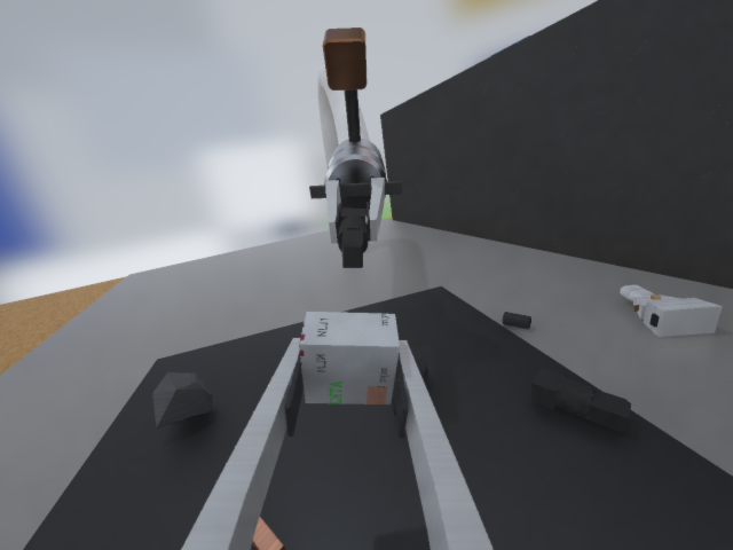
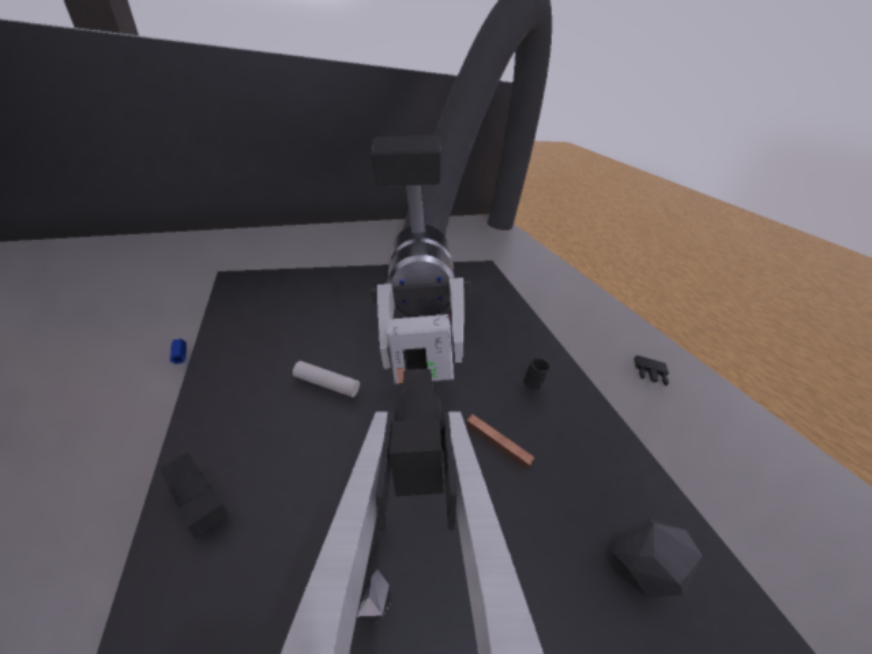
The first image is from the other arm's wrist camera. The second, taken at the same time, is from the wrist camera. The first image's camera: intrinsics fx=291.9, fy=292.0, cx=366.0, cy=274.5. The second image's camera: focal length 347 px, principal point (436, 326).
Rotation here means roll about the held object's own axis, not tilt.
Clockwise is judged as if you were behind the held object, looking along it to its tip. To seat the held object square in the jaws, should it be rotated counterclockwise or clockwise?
clockwise
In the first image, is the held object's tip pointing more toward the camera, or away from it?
toward
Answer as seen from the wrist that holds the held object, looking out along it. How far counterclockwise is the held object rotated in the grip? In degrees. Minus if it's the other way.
+4.2
